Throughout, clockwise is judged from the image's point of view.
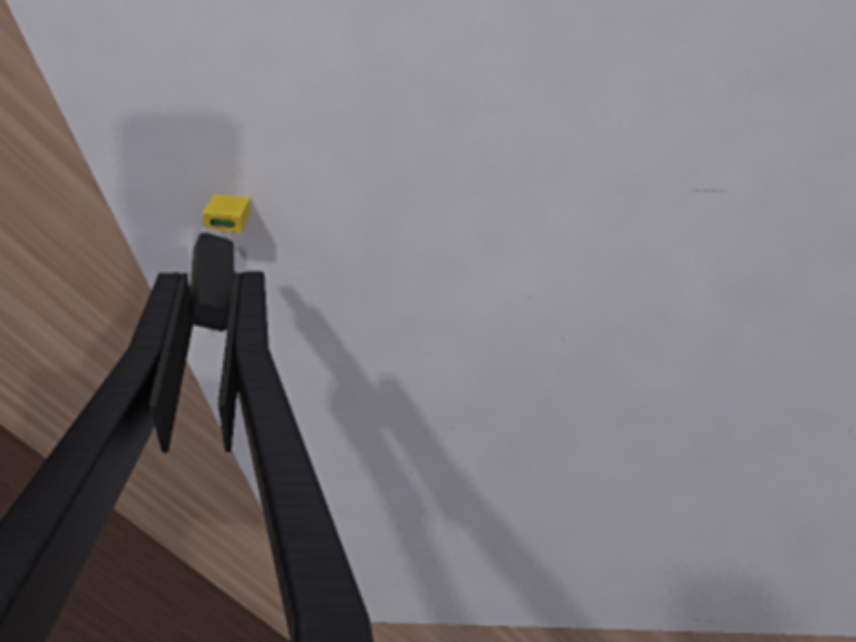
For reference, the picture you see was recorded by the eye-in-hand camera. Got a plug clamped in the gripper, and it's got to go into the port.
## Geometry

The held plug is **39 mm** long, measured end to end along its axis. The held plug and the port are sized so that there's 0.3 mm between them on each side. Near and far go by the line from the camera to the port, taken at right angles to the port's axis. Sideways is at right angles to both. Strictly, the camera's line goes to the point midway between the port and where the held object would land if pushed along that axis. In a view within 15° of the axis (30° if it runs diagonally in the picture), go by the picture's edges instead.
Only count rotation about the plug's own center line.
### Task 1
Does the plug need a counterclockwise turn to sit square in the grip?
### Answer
yes
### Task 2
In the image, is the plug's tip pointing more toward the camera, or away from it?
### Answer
away
